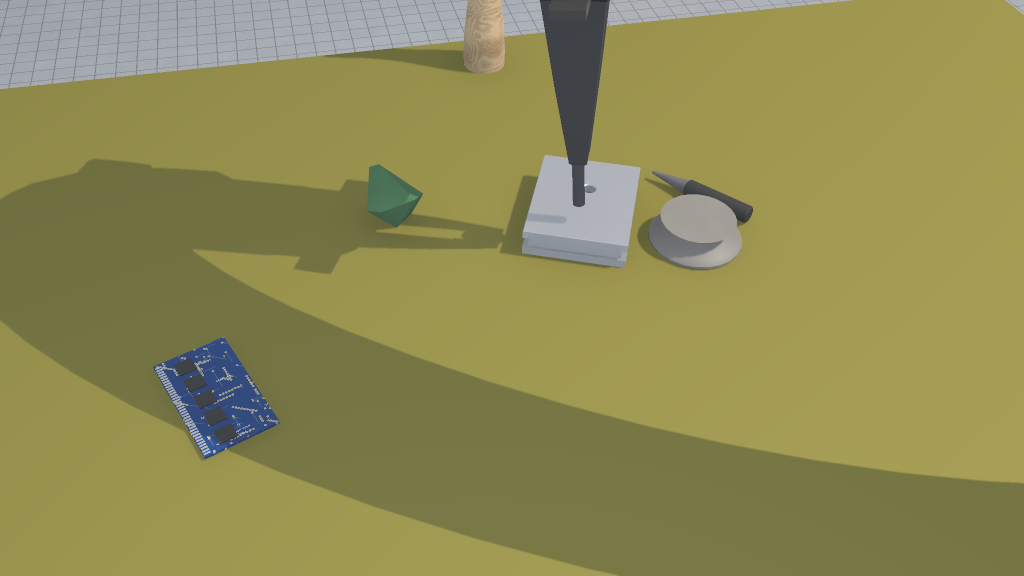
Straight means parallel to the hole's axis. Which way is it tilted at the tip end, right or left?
right

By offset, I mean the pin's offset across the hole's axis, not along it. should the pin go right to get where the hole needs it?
yes

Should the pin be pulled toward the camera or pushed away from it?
pushed

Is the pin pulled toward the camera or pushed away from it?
pulled

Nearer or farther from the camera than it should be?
nearer

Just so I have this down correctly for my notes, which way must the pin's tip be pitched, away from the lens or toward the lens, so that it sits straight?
Away

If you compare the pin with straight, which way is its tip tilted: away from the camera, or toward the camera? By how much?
Toward the camera, 5 degrees

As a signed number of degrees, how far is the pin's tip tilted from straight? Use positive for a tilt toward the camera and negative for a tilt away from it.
+5°
